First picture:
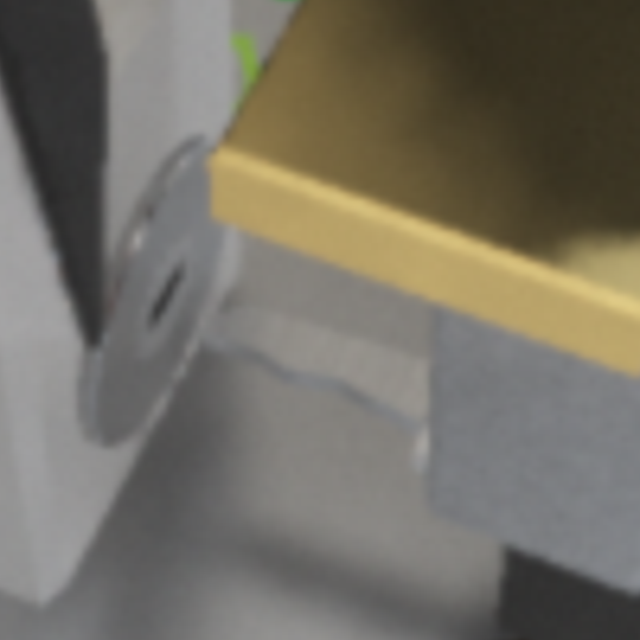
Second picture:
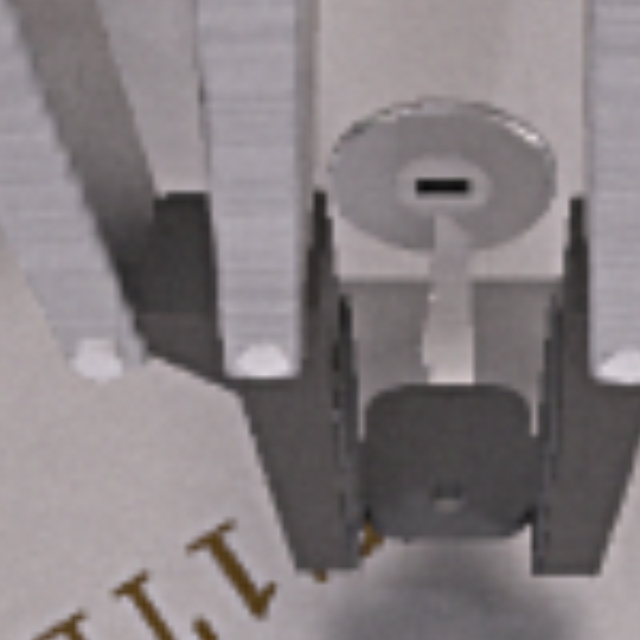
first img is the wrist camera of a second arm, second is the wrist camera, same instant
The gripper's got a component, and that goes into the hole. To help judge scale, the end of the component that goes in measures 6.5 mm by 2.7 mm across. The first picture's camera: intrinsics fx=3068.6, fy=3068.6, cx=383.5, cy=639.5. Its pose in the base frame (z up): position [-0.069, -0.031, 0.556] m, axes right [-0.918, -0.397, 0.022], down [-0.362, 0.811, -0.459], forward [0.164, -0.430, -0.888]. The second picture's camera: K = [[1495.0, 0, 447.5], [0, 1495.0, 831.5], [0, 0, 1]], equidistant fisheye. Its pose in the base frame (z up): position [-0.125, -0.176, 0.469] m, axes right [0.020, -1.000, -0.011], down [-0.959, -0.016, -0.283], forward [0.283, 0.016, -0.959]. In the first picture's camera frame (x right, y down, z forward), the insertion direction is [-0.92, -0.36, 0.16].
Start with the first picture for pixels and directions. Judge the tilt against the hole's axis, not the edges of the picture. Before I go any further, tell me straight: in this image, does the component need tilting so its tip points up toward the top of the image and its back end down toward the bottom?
Yes
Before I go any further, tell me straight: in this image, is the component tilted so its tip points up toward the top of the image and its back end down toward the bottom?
No
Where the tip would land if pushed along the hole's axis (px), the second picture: (444, 202)
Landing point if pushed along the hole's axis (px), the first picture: (167, 315)
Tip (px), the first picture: (207, 330)
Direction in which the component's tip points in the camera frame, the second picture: [-0.02, -0.95, 0.32]
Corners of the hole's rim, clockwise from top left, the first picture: (180, 258), (181, 277), (149, 335), (148, 316)
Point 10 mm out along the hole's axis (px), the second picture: (440, 244)
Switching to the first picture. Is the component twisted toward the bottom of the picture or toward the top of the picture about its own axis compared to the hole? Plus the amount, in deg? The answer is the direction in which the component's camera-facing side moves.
Unclear from this view: probably between 23° up and 17° down. I'd look again from closer, or from another side.
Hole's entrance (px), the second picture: (442, 186)
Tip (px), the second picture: (443, 225)
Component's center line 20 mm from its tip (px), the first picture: (406, 393)
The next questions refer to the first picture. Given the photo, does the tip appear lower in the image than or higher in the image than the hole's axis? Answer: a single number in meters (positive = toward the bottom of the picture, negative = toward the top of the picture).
0.0015
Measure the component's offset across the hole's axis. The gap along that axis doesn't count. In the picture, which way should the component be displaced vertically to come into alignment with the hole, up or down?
Up
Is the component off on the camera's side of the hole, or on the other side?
the other side
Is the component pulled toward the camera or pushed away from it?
pushed
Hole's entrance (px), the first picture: (165, 296)
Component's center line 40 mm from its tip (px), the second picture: (448, 477)
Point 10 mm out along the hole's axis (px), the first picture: (263, 334)
